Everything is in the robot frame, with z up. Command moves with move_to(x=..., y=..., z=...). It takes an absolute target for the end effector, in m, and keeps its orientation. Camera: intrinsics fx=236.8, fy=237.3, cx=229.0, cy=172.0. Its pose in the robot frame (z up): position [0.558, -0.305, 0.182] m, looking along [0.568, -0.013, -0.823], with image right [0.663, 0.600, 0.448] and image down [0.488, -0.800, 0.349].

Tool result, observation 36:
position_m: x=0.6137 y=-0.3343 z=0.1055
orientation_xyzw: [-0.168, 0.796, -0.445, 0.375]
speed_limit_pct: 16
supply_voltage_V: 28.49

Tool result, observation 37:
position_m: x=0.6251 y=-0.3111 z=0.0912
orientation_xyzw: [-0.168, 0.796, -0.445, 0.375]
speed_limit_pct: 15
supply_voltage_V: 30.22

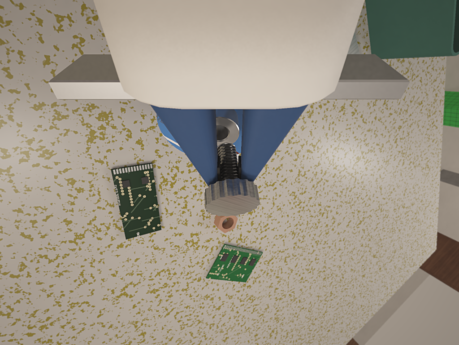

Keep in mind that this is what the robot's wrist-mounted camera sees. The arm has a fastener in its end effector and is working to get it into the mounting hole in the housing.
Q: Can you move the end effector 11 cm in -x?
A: move_to(x=0.5151, y=-0.3111, z=0.0912)
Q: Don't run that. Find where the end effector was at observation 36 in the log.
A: x=0.6137 y=-0.3343 z=0.1055
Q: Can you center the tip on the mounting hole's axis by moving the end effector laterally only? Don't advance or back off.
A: move_to(x=0.6227, y=-0.3131, z=0.0899)
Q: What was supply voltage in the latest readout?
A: 30.22 V
